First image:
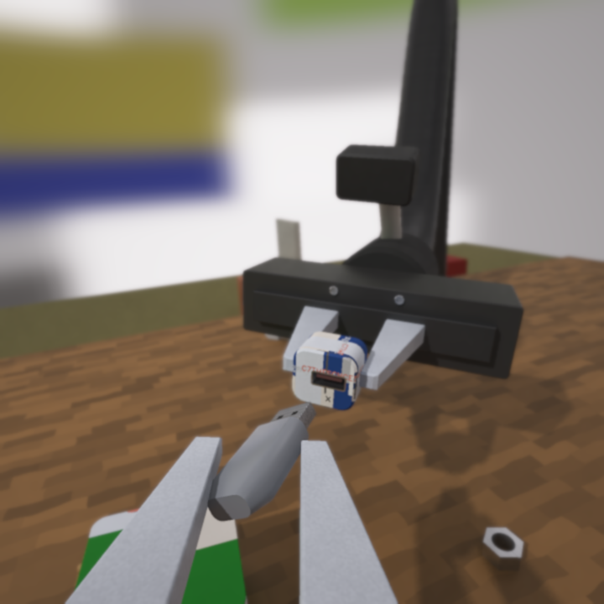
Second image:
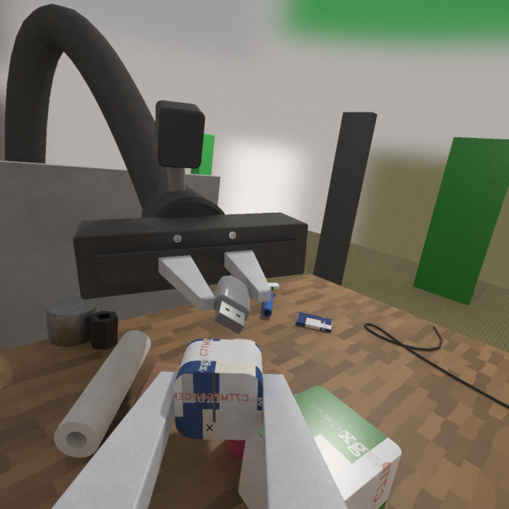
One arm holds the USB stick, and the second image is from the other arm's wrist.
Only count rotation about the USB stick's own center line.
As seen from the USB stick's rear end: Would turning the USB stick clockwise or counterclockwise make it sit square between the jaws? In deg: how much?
clockwise, 30°
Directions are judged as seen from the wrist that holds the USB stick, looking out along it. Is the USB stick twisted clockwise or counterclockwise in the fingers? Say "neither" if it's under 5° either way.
counterclockwise
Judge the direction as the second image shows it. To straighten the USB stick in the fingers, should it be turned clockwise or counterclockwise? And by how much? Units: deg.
counterclockwise, 30°
